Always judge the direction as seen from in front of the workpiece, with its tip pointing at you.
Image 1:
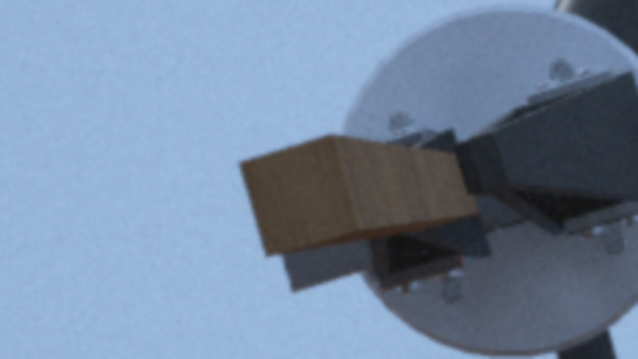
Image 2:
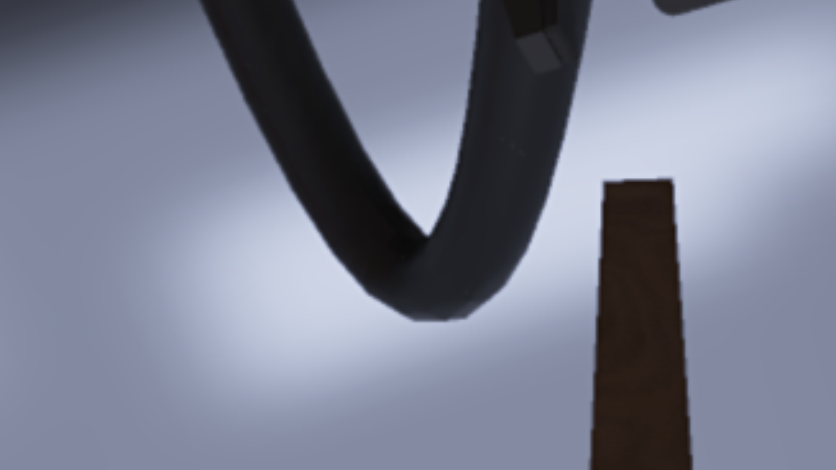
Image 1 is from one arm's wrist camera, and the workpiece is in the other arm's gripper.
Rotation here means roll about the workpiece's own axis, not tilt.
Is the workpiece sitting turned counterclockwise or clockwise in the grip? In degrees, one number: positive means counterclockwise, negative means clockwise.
-1
